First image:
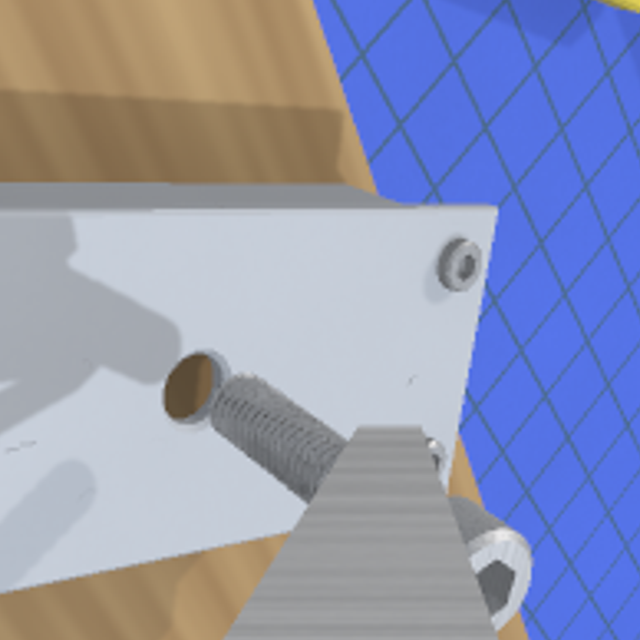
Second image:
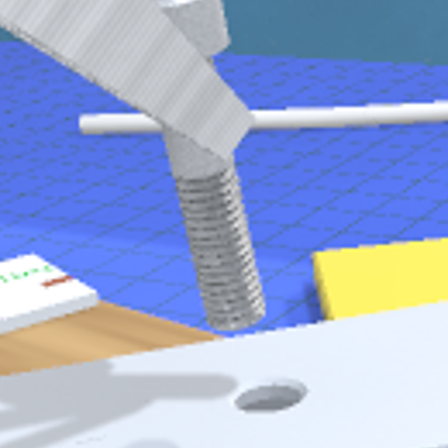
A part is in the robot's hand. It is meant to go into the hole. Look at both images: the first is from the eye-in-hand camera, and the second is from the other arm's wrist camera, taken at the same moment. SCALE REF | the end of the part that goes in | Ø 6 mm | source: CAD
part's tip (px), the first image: (238, 404)
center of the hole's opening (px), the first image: (197, 391)
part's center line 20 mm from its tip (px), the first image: (377, 509)
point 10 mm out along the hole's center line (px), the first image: (269, 428)
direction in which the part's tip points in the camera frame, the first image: [-0.61, -0.47, 0.64]
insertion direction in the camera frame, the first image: [-0.71, -0.38, 0.60]
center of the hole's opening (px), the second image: (268, 394)
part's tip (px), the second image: (236, 317)
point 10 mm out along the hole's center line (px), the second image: (258, 299)
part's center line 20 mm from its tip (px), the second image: (194, 125)
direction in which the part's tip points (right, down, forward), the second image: [0.14, 0.89, 0.43]
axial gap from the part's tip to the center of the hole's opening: 7.9 mm
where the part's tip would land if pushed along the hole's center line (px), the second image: (244, 391)
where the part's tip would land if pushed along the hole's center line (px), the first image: (181, 375)
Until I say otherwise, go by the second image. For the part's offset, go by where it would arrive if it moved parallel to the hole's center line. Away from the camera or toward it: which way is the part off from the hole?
away
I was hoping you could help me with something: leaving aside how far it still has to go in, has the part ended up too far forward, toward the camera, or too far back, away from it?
back
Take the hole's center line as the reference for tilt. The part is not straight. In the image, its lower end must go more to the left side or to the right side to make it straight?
left
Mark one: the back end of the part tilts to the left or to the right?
left
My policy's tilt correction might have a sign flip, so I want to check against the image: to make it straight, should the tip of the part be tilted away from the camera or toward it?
The tip should be tilted toward the camera.
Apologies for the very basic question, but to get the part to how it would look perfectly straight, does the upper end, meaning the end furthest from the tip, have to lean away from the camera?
Yes
